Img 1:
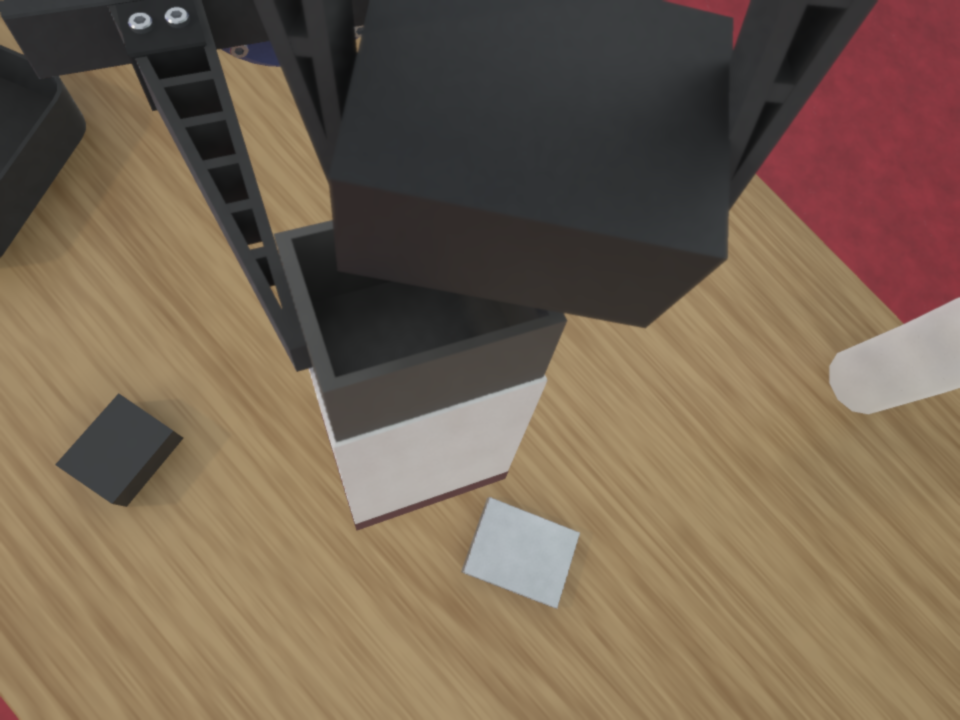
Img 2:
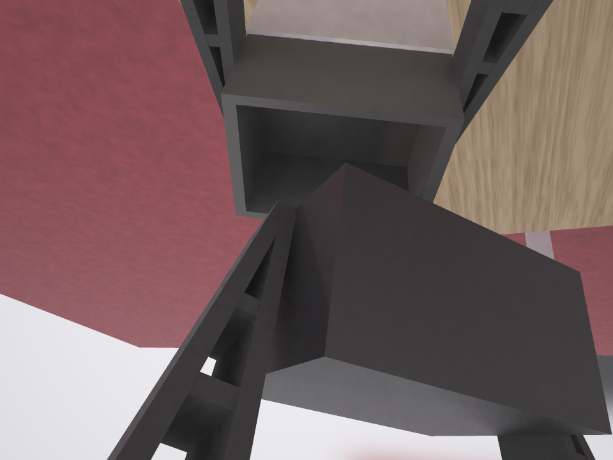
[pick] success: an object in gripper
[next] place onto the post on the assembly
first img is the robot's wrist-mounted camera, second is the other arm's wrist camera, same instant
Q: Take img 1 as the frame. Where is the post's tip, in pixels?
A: [419, 276]
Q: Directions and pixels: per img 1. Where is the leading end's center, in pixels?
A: [509, 196]
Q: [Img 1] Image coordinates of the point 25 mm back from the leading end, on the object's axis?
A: [547, 97]
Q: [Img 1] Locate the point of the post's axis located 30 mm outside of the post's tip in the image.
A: [422, 162]
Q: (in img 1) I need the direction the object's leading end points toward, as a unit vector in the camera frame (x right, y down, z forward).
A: [-0.16, 0.28, 0.95]
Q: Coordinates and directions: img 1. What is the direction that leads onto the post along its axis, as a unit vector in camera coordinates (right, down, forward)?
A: [-0.10, 0.45, 0.89]
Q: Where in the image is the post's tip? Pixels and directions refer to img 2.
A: [333, 174]
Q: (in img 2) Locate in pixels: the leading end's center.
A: [400, 261]
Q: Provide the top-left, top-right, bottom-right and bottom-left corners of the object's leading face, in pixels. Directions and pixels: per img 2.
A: [245, 254], [345, 160], [579, 270], [430, 317]
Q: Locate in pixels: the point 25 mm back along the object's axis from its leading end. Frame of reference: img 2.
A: [396, 400]
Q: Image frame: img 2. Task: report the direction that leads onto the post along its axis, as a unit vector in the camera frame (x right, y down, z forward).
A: [0.12, -0.75, 0.65]
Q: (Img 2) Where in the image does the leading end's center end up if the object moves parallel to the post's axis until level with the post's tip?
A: [398, 188]
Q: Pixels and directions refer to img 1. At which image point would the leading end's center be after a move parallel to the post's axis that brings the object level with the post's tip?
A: [495, 265]
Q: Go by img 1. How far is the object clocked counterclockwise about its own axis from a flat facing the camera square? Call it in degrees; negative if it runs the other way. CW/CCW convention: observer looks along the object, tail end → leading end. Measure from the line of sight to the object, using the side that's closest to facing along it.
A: 12
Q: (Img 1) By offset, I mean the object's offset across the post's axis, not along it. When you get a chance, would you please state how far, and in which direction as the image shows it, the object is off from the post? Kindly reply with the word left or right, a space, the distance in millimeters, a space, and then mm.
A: right 14.0 mm
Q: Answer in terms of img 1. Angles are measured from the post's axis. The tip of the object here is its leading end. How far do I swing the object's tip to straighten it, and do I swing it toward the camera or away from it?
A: 10°, toward the camera
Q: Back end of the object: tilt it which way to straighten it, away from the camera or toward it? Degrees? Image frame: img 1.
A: Away from the camera, 10°
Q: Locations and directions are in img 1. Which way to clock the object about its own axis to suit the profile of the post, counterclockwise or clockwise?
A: counterclockwise
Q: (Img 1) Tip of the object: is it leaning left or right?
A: Left.
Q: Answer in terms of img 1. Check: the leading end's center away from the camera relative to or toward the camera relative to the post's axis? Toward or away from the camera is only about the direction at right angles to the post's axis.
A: away
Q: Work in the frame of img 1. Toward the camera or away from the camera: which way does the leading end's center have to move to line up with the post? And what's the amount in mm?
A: toward, 4.6 mm
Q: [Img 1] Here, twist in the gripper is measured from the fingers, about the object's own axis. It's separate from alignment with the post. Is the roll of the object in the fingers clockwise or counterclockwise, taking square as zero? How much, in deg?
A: clockwise, 1°
